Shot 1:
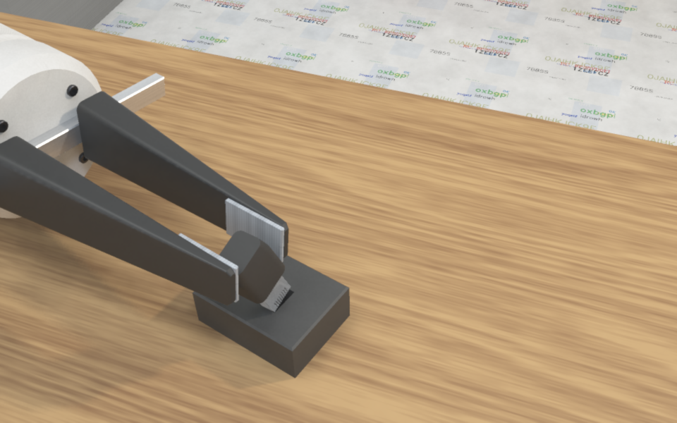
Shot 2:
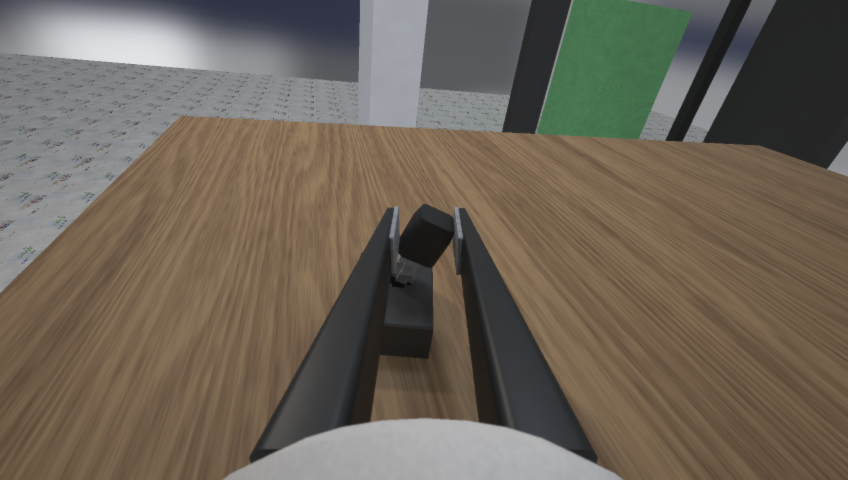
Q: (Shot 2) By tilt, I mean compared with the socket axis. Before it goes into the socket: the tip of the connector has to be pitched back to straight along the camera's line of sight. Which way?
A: Toward the lens
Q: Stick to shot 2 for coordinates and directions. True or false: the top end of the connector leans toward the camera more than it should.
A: True
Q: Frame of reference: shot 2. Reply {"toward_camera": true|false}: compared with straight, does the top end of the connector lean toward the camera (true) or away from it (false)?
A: {"toward_camera": true}
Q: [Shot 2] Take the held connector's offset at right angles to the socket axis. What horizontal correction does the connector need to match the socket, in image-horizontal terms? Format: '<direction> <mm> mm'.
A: left 1 mm
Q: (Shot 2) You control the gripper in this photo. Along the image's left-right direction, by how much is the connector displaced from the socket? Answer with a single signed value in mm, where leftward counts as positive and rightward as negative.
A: -1 mm
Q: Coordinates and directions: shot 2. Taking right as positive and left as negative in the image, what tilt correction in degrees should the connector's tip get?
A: 21°
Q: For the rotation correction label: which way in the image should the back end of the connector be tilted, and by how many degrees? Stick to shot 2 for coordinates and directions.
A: Left, 21°
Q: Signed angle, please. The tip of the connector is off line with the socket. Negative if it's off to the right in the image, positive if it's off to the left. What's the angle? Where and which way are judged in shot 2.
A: 21°
